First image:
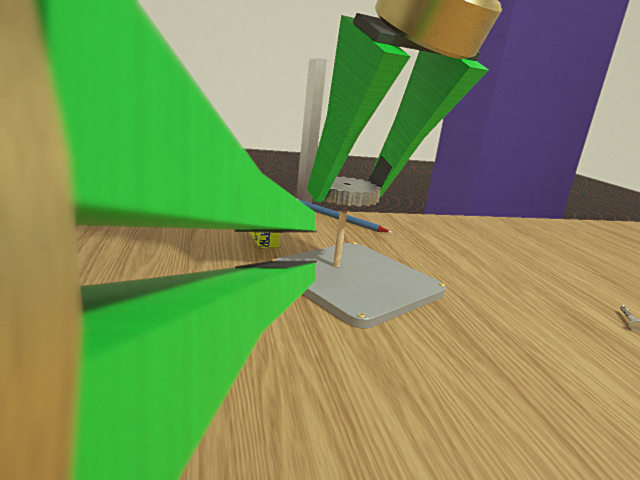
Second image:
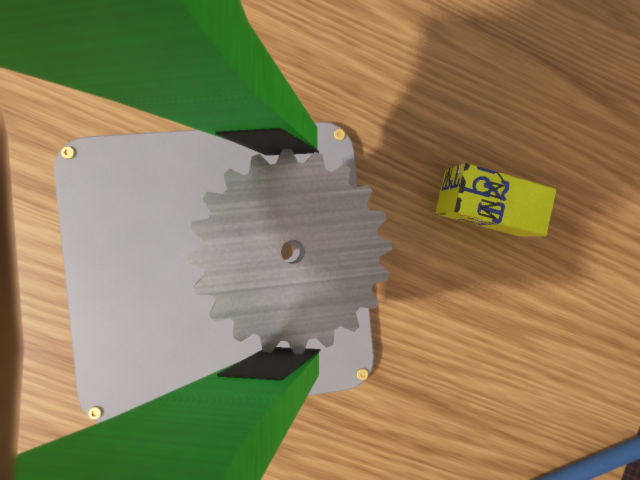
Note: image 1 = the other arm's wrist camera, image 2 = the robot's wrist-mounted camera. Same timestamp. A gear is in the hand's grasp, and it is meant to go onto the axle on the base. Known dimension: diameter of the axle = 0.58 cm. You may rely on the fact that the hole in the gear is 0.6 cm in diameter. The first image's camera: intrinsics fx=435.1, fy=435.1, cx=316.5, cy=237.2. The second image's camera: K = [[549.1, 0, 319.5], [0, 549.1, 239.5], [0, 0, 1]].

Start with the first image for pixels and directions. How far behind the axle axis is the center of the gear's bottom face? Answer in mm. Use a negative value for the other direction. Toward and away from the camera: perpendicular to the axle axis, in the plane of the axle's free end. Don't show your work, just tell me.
0.0
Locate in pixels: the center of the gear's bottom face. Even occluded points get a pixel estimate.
(345, 196)
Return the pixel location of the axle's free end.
(343, 211)
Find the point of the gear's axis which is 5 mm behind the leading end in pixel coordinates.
(346, 190)
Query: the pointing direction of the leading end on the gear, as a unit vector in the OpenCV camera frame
[-0.11, 0.93, 0.34]
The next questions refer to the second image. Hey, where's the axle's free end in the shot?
(283, 250)
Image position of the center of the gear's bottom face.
(288, 251)
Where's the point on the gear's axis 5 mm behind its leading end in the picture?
(290, 251)
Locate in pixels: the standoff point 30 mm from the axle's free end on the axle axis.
(297, 252)
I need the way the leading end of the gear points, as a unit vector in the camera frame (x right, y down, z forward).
[-0.17, 0.00, 0.99]
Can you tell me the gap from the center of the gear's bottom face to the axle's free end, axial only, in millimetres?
12.0 mm
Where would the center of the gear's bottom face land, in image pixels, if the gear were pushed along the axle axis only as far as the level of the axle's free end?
(283, 250)
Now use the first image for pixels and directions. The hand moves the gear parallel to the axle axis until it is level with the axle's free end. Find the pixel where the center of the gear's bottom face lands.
(343, 211)
